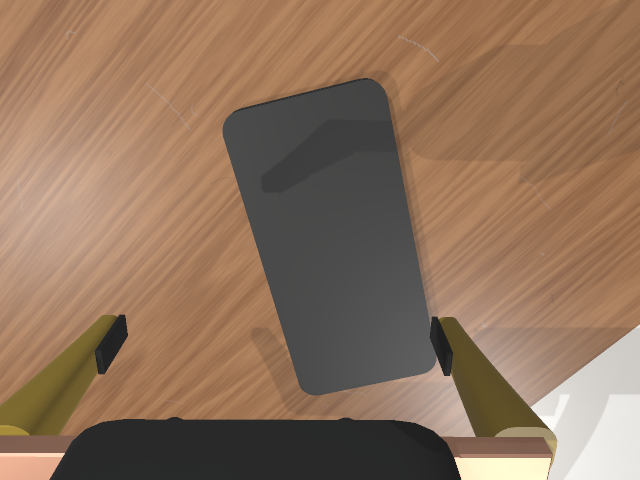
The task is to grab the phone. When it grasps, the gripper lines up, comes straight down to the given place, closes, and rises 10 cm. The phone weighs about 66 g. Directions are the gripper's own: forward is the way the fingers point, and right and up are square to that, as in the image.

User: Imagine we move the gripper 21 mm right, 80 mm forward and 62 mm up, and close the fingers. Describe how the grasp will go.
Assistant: It slips out as the fingers close.

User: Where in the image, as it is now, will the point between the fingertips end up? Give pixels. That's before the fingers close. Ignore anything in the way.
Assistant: (340, 93)

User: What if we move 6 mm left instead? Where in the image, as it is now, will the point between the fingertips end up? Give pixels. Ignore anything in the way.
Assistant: (259, 325)

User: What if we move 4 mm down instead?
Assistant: (279, 335)

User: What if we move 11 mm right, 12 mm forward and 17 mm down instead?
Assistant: (314, 350)

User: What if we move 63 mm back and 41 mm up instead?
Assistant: (253, 306)
